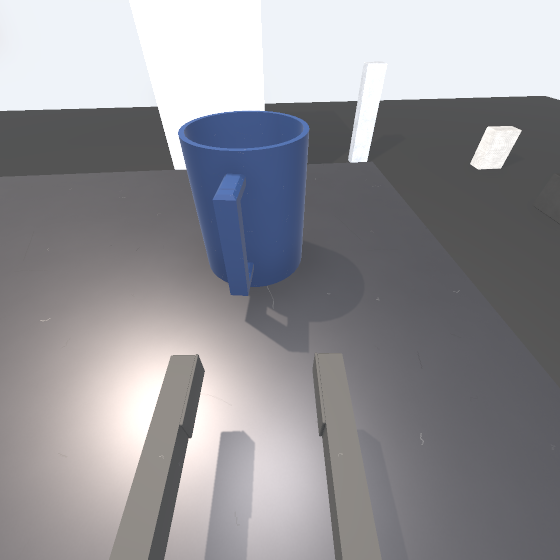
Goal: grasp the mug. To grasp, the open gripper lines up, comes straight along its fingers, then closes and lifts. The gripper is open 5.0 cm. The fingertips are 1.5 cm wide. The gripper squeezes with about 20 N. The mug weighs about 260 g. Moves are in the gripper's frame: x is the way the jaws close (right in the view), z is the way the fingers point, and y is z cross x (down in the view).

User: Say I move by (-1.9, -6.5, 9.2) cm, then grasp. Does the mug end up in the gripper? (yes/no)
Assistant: no
